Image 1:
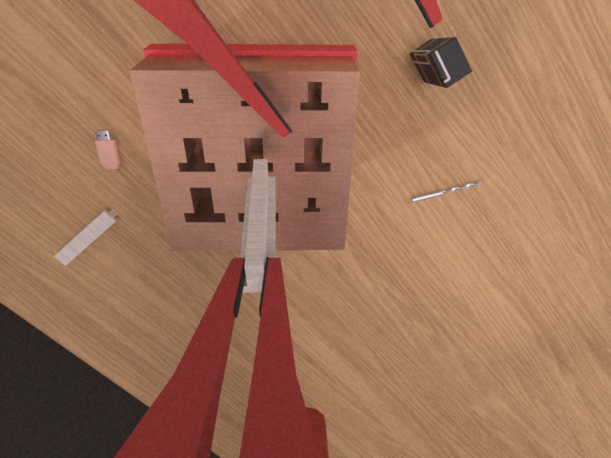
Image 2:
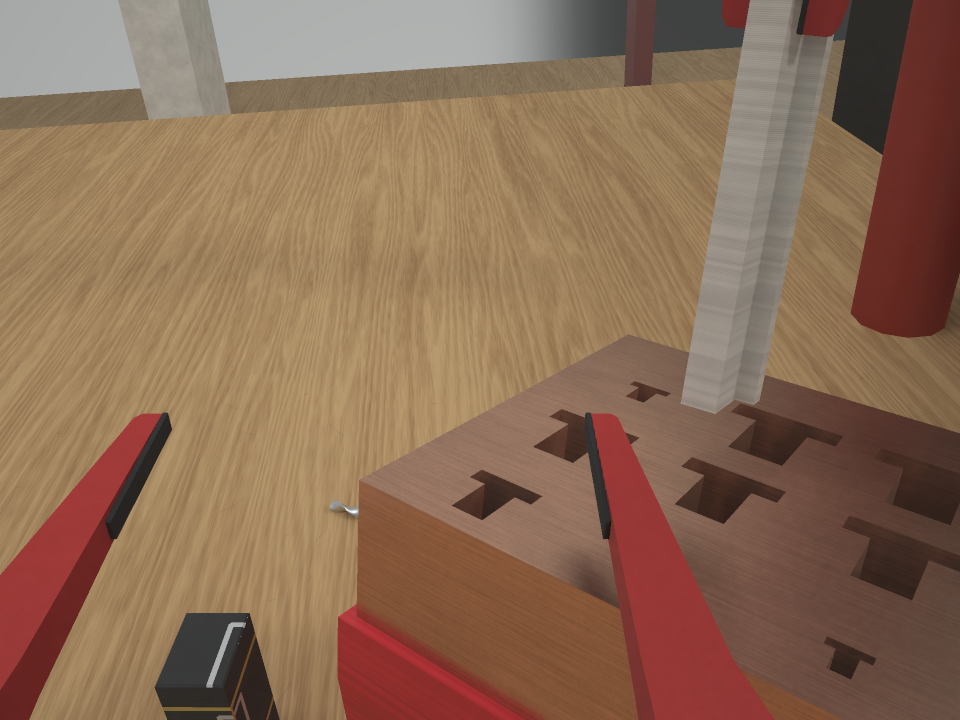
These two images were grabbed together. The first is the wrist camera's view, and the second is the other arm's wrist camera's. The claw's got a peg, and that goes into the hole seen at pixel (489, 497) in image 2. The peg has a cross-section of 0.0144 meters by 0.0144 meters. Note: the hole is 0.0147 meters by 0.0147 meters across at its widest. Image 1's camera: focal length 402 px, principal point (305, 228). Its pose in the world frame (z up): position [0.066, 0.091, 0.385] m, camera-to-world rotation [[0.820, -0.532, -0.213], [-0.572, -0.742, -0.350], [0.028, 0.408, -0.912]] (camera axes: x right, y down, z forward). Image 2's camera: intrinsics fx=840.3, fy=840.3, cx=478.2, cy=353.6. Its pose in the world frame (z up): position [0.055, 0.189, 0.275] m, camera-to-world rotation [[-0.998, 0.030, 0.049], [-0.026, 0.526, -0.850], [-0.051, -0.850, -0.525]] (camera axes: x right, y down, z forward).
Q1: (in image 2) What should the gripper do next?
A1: Swing the peg's tail end 4 deg to the near side, pivoting on its leading end. Move the peg 39.5 mm left and 18.1 mm to the near side. Then slide it straight in.
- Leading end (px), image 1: (261, 171)
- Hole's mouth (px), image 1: (314, 96)
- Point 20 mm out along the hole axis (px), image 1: (316, 109)
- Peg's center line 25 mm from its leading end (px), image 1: (259, 198)
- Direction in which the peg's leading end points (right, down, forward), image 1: [-0.06, -0.64, 0.77]
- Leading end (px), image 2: (711, 399)
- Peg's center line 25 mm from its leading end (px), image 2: (734, 274)
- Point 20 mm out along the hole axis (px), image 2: (497, 403)
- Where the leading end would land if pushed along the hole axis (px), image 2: (695, 483)
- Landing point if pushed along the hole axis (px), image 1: (263, 155)
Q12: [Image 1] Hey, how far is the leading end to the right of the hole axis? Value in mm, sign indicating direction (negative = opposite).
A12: -26.9
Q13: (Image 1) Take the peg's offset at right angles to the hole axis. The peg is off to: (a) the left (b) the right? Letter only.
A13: a
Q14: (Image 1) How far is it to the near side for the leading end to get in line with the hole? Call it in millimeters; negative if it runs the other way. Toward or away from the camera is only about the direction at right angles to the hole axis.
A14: 34.2
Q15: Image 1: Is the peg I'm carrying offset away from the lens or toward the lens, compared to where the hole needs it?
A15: It's offset away from the lens.
